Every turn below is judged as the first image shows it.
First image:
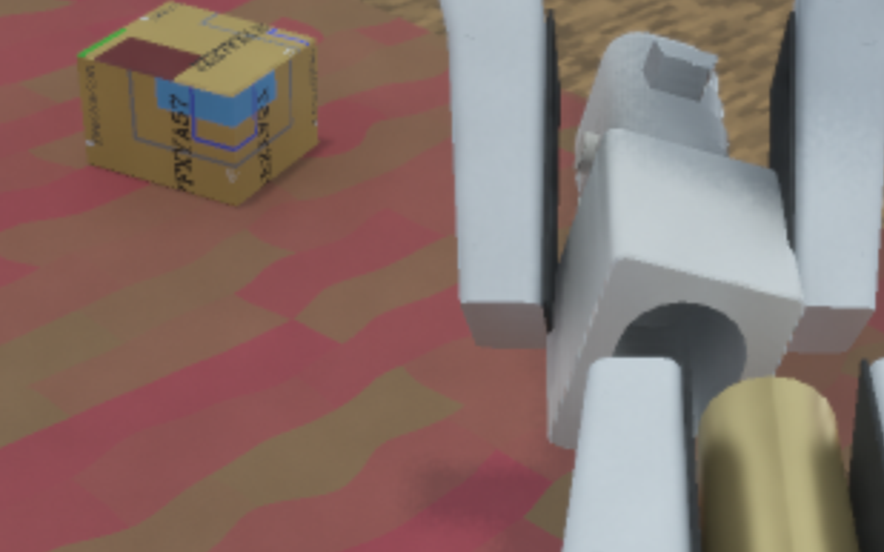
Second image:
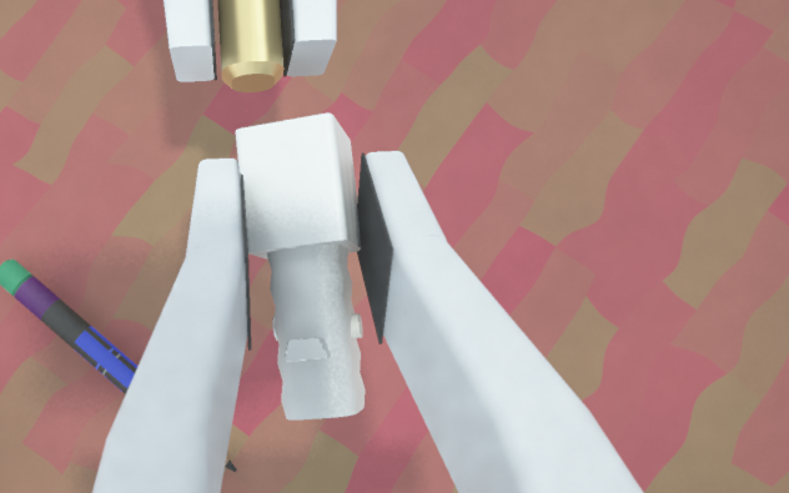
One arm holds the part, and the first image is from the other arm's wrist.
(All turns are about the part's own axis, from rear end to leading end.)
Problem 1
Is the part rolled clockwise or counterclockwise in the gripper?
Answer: Clockwise
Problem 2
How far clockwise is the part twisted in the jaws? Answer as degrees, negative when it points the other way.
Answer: 17.1
